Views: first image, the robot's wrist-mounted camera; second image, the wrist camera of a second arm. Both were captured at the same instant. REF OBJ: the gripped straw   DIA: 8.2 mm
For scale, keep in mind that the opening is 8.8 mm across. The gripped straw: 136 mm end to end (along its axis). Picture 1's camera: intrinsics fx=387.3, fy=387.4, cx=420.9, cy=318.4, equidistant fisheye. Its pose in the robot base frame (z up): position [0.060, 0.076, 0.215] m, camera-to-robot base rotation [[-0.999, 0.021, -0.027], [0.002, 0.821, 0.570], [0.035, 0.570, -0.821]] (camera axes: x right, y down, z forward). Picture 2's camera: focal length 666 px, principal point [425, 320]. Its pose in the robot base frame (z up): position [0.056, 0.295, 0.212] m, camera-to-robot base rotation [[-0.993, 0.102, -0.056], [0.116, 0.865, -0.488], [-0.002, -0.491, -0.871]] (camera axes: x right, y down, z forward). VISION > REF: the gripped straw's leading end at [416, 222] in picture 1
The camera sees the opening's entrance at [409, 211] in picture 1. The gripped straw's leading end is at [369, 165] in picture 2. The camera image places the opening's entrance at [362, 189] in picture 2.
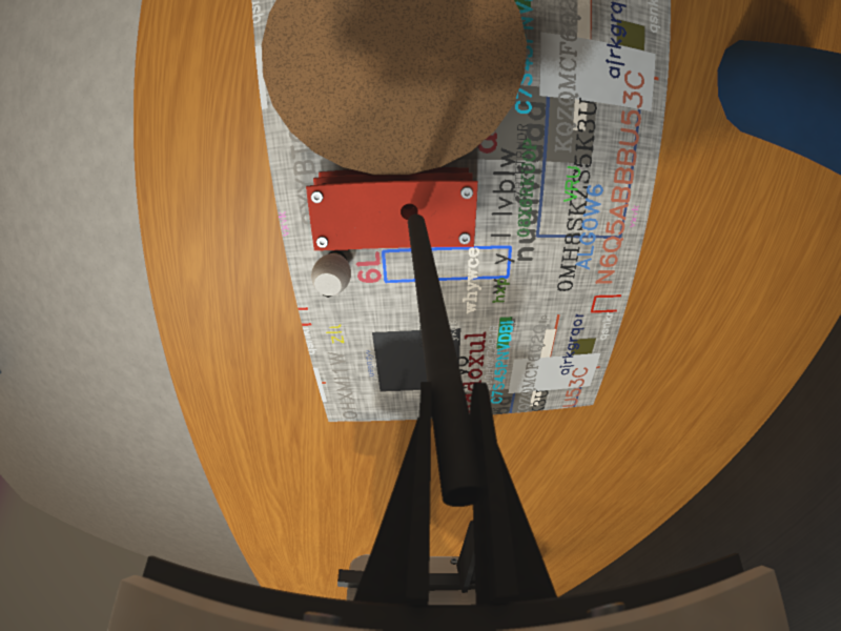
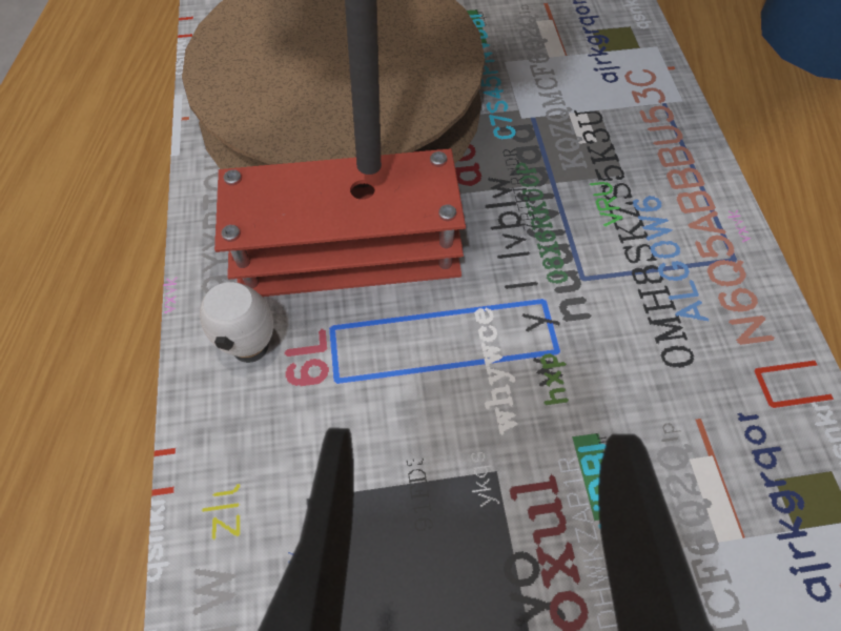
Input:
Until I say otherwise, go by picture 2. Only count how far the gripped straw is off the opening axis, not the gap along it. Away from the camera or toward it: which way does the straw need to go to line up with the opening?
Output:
away
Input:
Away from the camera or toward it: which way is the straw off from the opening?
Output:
toward
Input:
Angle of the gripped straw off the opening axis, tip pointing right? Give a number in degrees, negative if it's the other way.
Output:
-2
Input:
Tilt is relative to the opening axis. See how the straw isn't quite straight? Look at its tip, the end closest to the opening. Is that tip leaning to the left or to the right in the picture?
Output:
Left
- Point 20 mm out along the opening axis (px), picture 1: [409, 226]
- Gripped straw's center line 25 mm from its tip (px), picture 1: [420, 243]
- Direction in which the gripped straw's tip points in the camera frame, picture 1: [-0.08, -0.57, 0.82]
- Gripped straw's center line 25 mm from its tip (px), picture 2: [366, 107]
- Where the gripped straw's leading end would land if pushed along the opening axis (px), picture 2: [371, 190]
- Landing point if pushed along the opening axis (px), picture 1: [415, 213]
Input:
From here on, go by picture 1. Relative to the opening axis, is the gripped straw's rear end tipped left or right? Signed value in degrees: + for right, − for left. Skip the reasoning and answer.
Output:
2
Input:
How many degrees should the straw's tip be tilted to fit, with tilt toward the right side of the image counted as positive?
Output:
2°
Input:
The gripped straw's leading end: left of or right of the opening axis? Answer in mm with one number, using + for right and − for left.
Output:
3.1
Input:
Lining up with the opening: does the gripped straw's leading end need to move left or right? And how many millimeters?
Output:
3.1 mm left
